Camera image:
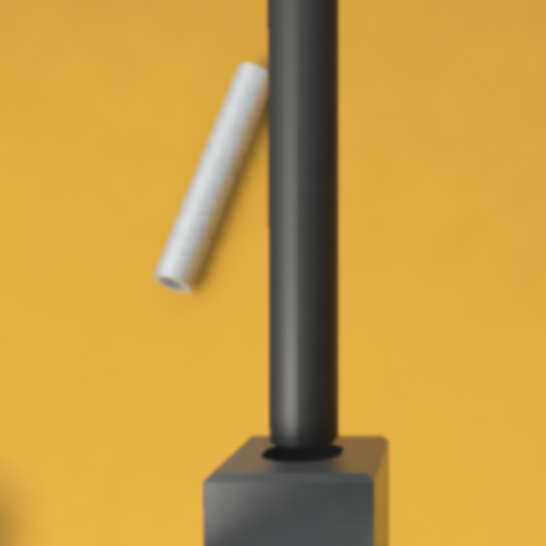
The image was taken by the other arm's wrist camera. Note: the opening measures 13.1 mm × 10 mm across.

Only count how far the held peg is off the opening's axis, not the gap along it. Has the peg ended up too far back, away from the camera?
Yes
